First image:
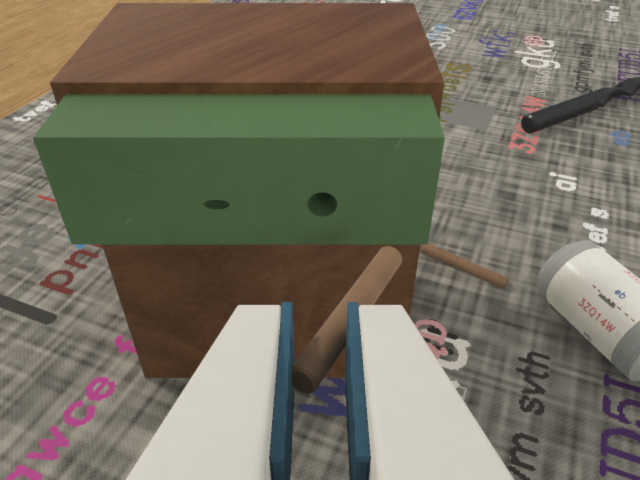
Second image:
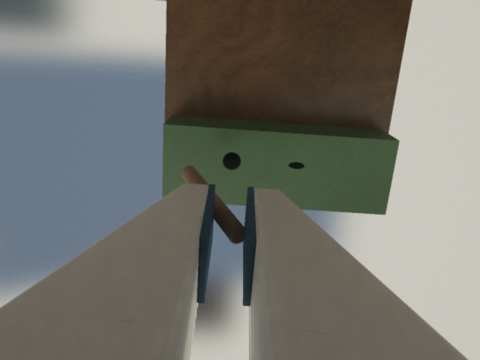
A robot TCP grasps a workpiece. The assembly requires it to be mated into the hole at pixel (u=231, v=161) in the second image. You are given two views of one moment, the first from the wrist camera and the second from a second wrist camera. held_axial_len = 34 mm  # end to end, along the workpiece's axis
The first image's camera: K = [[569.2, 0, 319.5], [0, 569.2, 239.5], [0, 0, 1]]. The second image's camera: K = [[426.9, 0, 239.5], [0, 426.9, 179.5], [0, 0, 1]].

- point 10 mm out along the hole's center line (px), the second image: (231, 170)
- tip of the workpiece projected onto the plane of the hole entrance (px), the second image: (194, 158)
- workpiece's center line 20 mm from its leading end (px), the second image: (215, 206)
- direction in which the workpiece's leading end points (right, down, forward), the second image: [-0.43, -0.44, 0.79]
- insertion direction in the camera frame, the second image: [0.00, -0.31, 0.95]
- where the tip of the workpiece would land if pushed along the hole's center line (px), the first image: (383, 205)
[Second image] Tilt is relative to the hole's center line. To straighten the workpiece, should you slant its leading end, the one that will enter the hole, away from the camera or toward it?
away
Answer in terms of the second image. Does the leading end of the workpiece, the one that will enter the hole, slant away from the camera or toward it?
toward
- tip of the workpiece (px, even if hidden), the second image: (188, 172)
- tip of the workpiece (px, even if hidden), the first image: (390, 256)
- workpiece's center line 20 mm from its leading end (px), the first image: (344, 321)
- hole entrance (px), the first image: (322, 204)
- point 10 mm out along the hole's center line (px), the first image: (322, 237)
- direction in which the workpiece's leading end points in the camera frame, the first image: [0.44, -0.46, 0.77]
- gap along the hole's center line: 15 mm
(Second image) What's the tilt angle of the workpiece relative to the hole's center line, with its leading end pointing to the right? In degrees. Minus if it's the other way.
-27
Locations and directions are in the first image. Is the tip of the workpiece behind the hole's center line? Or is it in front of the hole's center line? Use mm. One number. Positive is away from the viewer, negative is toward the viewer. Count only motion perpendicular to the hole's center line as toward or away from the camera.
1
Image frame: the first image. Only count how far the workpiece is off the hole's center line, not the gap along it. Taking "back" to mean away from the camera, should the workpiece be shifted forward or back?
forward
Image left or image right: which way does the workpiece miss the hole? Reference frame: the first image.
Image right
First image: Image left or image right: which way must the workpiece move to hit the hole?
Image left
